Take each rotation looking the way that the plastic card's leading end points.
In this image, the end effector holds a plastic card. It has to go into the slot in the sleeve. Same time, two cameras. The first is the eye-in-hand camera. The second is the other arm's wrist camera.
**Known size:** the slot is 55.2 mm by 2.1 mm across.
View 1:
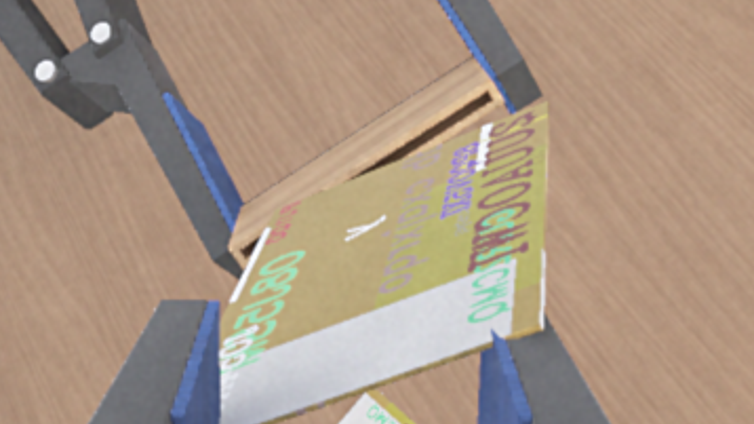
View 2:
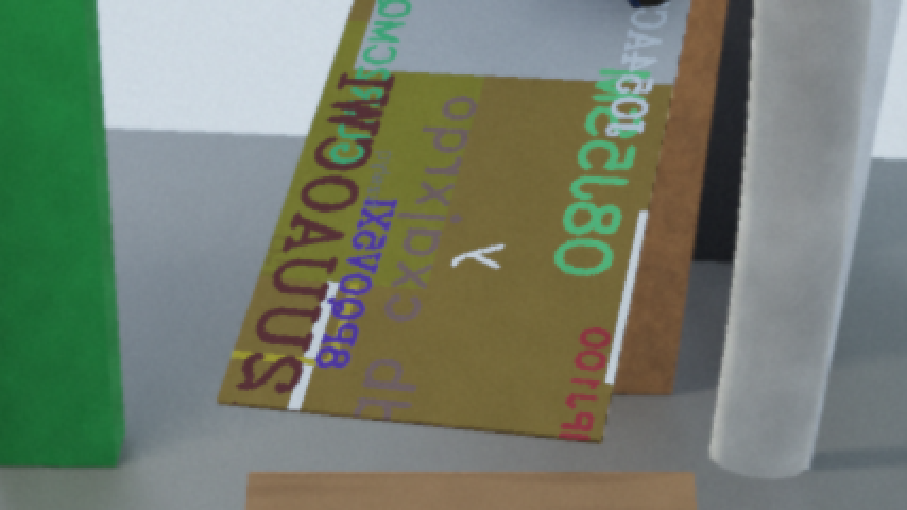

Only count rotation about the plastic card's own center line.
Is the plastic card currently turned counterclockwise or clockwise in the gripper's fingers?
Counterclockwise

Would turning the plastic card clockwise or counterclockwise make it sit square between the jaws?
Clockwise
